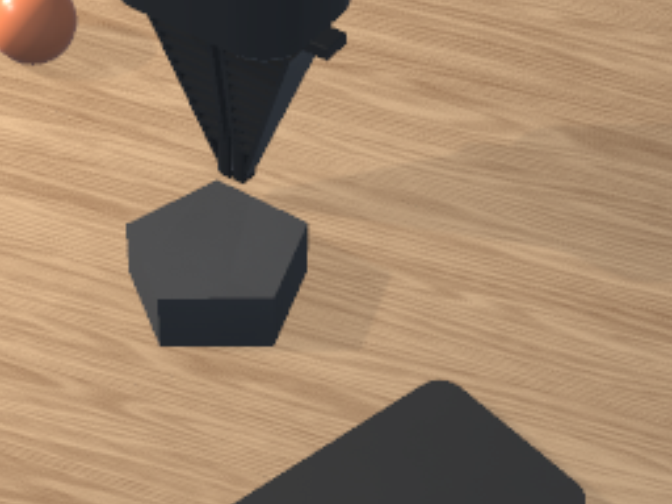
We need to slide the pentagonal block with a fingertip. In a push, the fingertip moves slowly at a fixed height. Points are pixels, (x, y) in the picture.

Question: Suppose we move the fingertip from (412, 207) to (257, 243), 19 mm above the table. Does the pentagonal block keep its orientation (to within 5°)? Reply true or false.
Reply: true
